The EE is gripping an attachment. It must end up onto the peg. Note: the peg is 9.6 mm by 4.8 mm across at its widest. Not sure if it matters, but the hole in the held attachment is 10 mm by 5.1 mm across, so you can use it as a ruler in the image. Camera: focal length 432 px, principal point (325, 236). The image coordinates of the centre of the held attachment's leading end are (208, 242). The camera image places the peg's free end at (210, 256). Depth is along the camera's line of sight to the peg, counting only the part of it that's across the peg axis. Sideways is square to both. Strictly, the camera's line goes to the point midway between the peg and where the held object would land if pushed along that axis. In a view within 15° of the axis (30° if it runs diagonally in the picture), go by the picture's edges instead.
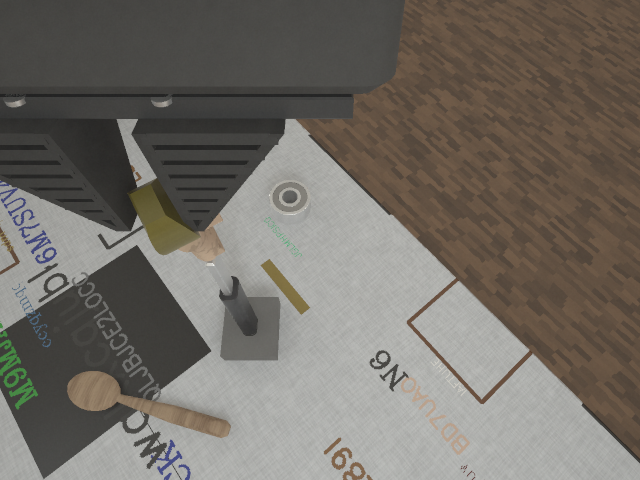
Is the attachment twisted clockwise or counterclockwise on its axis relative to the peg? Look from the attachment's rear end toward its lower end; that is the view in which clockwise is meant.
Counterclockwise
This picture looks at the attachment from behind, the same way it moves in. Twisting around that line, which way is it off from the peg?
Counterclockwise.
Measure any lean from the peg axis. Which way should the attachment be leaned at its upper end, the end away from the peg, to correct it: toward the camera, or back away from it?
Back away from it
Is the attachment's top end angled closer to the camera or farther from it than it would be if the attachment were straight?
It's angled closer to the camera.
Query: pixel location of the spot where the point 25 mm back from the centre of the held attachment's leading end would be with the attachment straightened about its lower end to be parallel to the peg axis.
(194, 216)
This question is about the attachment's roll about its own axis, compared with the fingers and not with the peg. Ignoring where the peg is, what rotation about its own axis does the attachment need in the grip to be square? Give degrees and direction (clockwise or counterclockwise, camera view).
28° clockwise
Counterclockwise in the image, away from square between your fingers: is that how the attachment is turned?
Yes
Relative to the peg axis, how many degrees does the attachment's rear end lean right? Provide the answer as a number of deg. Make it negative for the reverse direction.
-9
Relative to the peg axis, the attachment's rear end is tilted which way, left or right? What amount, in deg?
9° left
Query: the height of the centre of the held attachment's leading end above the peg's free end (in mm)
16
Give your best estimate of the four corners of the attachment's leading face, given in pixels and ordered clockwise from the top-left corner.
(190, 233), (211, 222), (225, 251), (204, 262)
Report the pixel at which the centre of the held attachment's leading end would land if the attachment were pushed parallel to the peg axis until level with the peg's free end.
(215, 256)
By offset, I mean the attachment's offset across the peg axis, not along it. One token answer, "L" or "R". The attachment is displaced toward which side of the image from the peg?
R
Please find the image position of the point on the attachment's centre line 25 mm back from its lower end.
(192, 232)
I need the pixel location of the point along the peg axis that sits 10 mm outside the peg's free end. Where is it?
(206, 247)
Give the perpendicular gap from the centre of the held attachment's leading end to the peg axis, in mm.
2
